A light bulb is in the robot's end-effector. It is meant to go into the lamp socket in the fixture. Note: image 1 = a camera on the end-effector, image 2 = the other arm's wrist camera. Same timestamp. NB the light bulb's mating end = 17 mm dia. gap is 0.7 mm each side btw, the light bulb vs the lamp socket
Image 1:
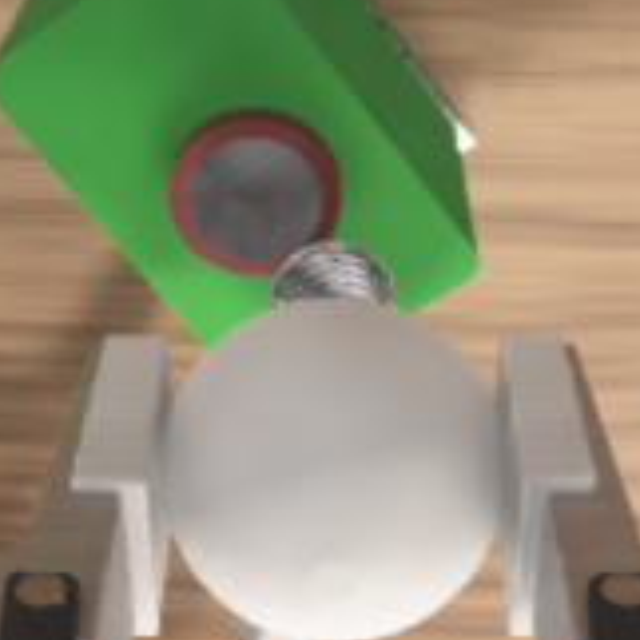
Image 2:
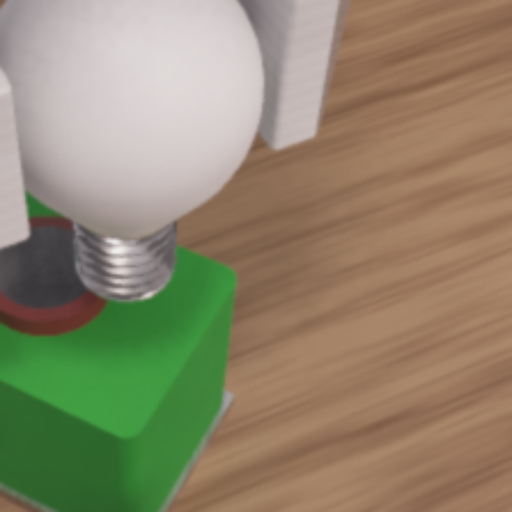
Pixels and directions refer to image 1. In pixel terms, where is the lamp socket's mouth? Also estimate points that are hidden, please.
(254, 200)
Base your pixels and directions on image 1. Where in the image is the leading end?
(333, 292)
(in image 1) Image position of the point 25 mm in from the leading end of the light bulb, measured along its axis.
(333, 398)
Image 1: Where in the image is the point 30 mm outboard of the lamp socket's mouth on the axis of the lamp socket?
(242, 316)
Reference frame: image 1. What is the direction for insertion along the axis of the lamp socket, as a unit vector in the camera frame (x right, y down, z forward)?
[0.00, -0.40, 0.91]
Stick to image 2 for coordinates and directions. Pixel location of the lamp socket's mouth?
(45, 266)
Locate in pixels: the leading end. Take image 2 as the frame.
(125, 264)
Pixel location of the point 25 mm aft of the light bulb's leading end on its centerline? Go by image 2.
(123, 160)
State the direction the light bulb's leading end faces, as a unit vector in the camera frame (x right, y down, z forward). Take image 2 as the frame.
[0.00, 0.56, 0.83]
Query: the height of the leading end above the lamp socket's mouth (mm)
7
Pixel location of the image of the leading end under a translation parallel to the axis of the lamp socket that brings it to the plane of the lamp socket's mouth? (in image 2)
(126, 288)
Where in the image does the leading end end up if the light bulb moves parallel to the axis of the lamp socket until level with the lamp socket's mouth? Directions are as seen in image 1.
(333, 268)
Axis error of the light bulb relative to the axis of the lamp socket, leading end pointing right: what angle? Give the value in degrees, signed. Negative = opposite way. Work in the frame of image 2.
0
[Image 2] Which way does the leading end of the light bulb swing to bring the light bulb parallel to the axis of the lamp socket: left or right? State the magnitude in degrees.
0 deg
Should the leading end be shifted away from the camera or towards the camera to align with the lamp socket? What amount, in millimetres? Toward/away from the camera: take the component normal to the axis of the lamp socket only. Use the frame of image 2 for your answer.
6 mm away
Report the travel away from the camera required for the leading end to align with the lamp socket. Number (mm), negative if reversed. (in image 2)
6
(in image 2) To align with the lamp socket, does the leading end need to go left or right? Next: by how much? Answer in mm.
14 mm left
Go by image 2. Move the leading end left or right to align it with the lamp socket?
Left
